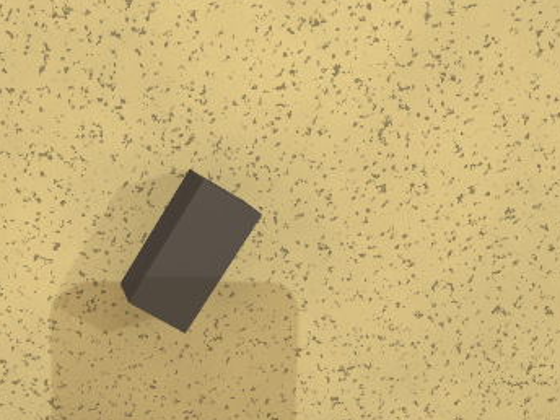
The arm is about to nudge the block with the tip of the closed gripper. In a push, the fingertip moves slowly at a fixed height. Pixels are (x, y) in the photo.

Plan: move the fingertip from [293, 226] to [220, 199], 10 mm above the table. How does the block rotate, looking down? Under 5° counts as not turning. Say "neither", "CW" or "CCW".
CCW

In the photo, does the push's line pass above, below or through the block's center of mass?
Above it

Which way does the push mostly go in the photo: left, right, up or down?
left
